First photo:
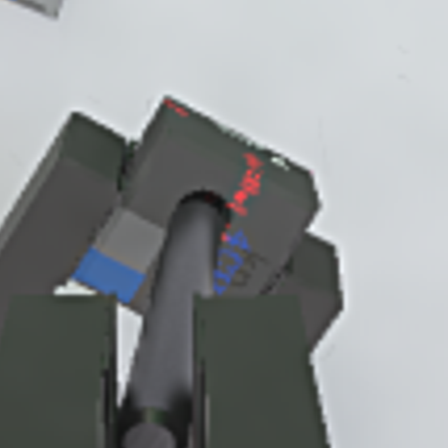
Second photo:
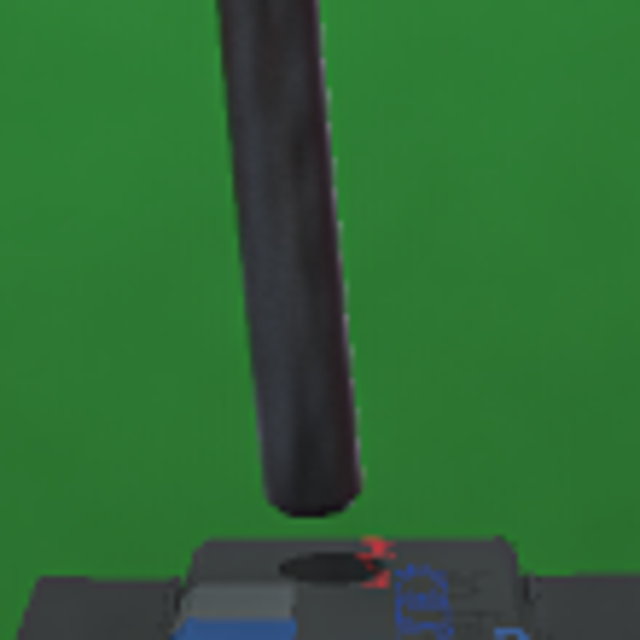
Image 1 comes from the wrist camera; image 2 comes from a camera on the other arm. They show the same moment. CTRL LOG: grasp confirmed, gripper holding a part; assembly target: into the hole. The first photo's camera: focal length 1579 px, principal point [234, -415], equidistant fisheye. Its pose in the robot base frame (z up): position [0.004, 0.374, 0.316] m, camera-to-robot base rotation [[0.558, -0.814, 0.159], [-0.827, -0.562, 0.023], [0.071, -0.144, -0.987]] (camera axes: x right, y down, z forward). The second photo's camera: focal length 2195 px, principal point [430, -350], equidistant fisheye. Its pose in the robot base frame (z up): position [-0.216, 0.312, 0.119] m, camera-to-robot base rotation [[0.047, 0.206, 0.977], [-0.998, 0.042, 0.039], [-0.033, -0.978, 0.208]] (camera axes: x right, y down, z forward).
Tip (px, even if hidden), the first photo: [196, 223]
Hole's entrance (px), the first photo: [202, 216]
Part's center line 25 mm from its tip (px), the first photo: [182, 286]
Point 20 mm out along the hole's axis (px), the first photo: [206, 264]
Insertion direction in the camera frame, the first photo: [-0.04, 0.05, 1.00]
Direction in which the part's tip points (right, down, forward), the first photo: [0.05, 0.05, 1.00]
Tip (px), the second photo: [315, 508]
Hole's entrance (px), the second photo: [332, 568]
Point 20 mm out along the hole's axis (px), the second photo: [328, 328]
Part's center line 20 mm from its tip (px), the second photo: [291, 268]
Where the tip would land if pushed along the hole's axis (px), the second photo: [316, 567]
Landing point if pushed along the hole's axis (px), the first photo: [195, 211]
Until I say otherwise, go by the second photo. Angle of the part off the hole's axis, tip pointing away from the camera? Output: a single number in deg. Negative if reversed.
+3
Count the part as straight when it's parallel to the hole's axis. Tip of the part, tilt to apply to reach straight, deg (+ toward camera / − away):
3°
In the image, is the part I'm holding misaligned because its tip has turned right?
Yes
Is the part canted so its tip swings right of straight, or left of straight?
Right
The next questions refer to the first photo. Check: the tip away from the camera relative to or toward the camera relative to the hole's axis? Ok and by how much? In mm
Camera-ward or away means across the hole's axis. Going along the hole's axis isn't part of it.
0.8 mm toward
